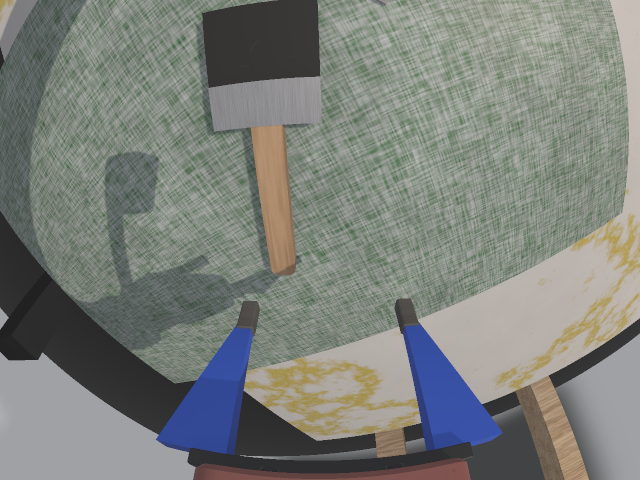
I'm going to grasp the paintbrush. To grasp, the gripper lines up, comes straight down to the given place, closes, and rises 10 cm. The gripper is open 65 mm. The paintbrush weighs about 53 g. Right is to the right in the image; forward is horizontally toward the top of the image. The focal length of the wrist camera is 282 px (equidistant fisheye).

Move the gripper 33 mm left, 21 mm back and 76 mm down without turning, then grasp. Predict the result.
It's held firmly, and lifts cleanly.

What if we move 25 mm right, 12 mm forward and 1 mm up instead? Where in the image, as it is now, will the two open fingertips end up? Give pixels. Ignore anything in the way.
(310, 290) and (449, 285)

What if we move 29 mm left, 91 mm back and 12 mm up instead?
(237, 400) and (330, 404)

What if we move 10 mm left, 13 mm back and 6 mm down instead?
(246, 312) and (370, 312)

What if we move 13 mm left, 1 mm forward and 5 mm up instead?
(230, 310) and (369, 310)

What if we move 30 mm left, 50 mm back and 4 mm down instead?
(226, 351) and (329, 354)

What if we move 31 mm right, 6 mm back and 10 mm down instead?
(324, 299) and (444, 294)

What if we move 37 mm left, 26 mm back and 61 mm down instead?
(228, 265) and (319, 265)

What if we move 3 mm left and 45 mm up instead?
(235, 388) and (407, 387)
